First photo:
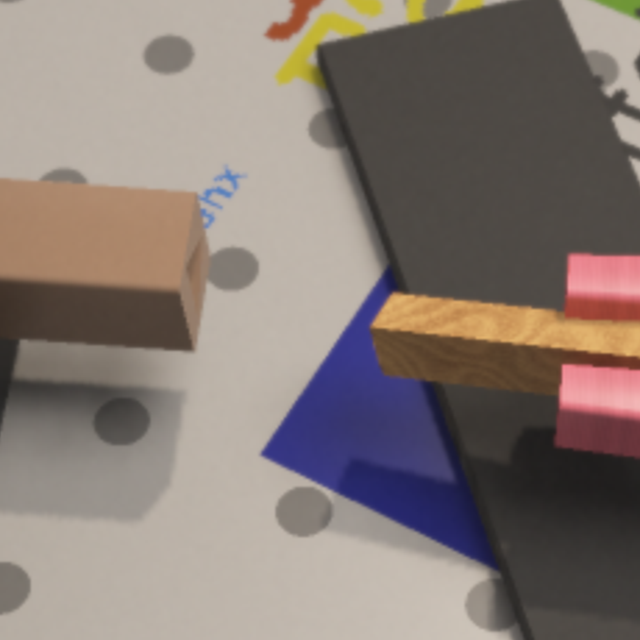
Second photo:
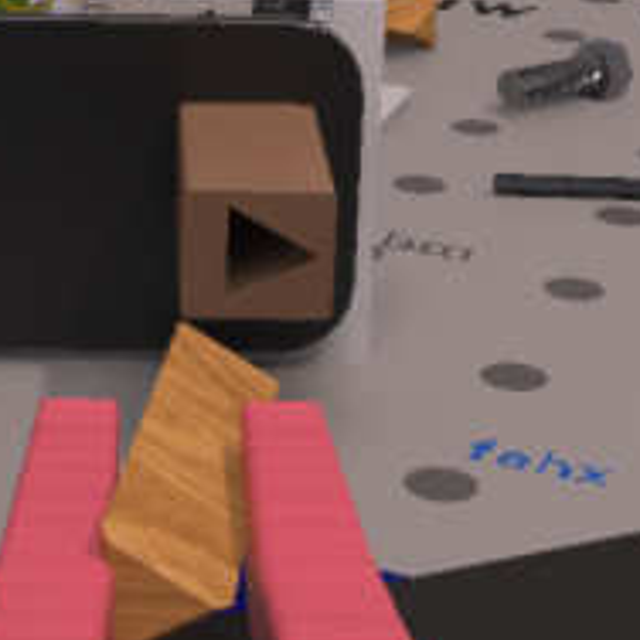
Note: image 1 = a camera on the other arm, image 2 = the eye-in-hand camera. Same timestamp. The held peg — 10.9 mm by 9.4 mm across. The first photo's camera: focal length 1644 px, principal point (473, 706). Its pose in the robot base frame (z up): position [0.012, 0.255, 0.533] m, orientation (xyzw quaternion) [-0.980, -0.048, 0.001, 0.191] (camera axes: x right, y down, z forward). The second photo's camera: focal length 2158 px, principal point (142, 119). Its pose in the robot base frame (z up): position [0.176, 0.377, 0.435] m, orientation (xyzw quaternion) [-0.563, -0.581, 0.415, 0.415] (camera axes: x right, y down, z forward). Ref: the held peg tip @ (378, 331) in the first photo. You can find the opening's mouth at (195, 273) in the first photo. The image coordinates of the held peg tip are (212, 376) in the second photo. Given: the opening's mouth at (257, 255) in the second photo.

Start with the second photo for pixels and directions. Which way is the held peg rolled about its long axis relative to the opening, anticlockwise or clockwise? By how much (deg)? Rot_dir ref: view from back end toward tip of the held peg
0°
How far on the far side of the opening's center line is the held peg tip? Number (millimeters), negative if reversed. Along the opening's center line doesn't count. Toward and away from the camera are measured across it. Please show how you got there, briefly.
The second photo: tip at (212, 376), opening at (257, 255)
The first photo: tip at (378, 331), opening at (195, 273)
Let g be the gap along the axis, d the offset away from the second photo's camera, and s the offset to the right in the second photo
s ≈ -5.7 mm
In the second photo it looks 10.7 mm out along the axis: 0.37 g + 0.93 d + 0.03 s = 10.7
In the first photo it looks 24.0 mm out along the axis: 0.98 g + 0.17 d + 0.09 s = 24.0
Solving: g = 24.7 mm, d = 1.9 mm
Answer: 1.9
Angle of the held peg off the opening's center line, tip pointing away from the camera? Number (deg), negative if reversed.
8
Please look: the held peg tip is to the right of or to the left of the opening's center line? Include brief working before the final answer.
Tip at (212, 376), opening at (257, 255)
Gap along the axis ≈ 24.7 mm
Pushed straight in, it lands at (205, 276)
Its miss has a component of 54.1 px to the left
Scale that way ≈ 9.54 px/mm
Offset = 54.1 / 9.54 = 5.7 mm
Answer: left
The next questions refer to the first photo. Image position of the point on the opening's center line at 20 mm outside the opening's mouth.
(346, 284)
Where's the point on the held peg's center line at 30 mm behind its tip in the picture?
(602, 356)
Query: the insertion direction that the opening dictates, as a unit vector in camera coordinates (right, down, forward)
[-1.00, -0.07, 0.01]
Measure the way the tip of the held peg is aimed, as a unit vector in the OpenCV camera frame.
[-0.97, -0.15, 0.17]
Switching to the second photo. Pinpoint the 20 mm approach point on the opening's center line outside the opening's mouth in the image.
(268, 333)
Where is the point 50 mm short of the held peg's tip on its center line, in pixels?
(146, 589)
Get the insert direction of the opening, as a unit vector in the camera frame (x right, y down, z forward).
[0.00, -0.31, 0.95]
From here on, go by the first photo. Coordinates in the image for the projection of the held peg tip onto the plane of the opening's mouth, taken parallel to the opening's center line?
(192, 318)
